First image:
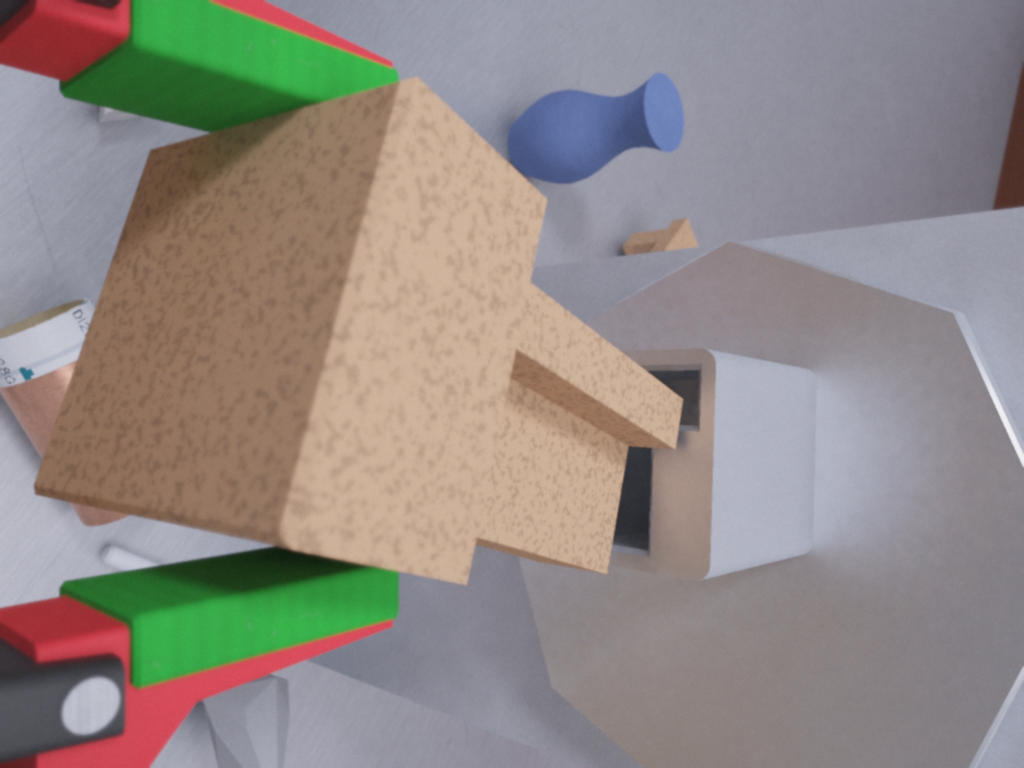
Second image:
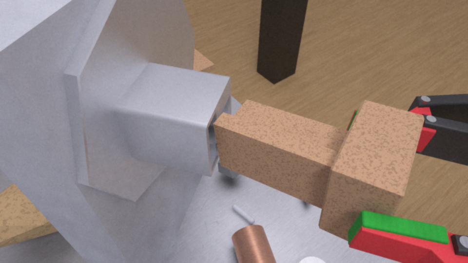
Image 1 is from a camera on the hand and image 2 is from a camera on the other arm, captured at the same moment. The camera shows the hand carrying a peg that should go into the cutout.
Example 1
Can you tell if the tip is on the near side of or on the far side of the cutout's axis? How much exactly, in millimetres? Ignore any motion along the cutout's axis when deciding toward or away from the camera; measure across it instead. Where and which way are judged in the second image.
far side, 4.3 mm
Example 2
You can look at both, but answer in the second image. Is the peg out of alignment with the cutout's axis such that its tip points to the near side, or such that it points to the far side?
far side
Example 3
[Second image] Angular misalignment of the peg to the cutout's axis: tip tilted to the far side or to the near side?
far side
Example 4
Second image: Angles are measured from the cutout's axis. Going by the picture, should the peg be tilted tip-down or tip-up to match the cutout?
tip-down
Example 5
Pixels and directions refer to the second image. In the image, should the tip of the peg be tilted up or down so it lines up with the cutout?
down
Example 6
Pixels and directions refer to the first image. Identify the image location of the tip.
x=588, y=480
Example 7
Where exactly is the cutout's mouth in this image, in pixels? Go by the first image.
x=615, y=457
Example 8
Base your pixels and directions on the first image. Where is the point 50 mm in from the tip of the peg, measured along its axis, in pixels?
x=419, y=402
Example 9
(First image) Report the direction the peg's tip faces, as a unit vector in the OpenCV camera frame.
[0.55, 0.31, 0.77]
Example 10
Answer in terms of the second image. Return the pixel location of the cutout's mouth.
x=220, y=127
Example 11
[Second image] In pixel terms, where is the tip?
x=233, y=126
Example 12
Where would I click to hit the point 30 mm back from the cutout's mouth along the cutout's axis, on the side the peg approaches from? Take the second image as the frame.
x=274, y=138
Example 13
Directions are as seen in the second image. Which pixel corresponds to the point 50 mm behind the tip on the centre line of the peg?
x=319, y=157
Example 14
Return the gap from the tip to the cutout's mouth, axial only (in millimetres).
5.9 mm
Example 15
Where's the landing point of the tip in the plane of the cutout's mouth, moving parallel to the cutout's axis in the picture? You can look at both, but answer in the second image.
x=223, y=124
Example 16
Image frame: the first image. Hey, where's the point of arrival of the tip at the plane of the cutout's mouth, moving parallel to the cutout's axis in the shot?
x=606, y=479
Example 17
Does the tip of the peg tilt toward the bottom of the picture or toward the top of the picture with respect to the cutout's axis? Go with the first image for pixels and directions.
down
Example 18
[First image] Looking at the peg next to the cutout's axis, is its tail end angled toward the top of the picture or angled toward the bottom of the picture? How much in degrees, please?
up, 14 degrees
